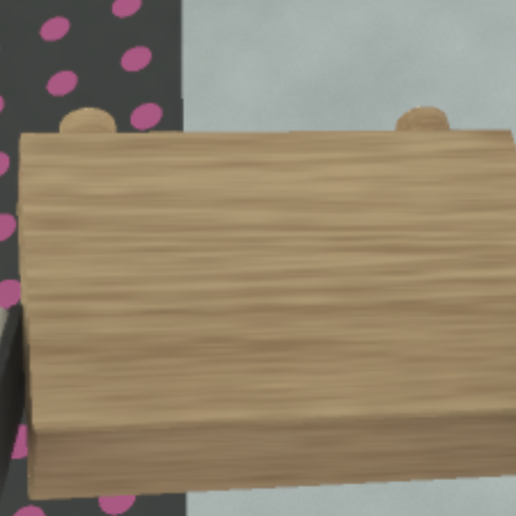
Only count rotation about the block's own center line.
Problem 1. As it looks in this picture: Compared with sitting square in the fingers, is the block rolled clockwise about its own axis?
Yes

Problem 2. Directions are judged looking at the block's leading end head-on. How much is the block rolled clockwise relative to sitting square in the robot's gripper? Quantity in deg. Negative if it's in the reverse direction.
-8

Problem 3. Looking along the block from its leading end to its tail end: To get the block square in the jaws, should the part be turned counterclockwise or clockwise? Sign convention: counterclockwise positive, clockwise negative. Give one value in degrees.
-8

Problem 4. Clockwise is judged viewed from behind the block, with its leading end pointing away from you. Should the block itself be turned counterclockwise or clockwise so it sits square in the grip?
Counterclockwise
